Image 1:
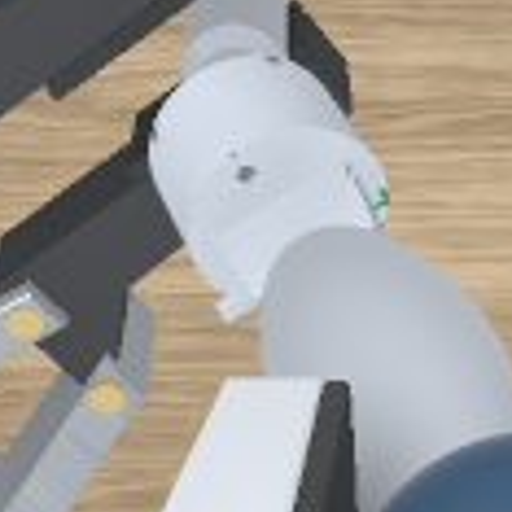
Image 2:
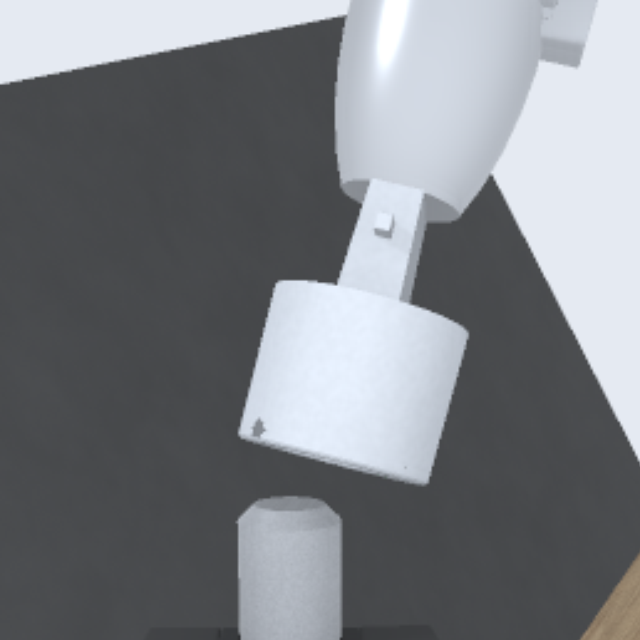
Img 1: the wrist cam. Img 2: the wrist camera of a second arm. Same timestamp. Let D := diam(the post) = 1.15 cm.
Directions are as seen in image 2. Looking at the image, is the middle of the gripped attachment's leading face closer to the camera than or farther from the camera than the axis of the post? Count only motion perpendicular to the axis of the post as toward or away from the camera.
closer
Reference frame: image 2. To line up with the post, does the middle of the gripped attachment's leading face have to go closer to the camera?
no
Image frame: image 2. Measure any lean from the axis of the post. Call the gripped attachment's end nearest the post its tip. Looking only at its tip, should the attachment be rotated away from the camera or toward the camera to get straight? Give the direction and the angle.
Away from the camera, 11°
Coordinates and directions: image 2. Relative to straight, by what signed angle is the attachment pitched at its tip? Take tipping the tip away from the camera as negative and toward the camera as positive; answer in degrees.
+11°
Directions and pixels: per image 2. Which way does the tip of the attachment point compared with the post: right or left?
Left
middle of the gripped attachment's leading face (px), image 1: (244, 141)
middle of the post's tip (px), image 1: (234, 80)
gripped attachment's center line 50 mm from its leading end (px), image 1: (417, 429)
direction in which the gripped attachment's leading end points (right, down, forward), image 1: [-0.43, -0.55, 0.72]
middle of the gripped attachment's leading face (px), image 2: (332, 461)
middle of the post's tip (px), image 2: (289, 503)
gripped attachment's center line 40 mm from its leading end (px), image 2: (433, 75)
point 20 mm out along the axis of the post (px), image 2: (287, 314)
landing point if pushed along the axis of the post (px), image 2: (332, 507)
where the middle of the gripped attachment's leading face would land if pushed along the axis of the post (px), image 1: (245, 123)
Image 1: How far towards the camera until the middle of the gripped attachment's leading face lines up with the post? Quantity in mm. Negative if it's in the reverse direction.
5.0
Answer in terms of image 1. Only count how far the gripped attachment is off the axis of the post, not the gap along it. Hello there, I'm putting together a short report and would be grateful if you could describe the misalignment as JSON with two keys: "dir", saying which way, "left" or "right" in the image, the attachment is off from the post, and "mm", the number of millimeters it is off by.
{"dir": "right", "mm": 1.4}
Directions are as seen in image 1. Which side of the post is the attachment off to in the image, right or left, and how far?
Right, 1.4 mm
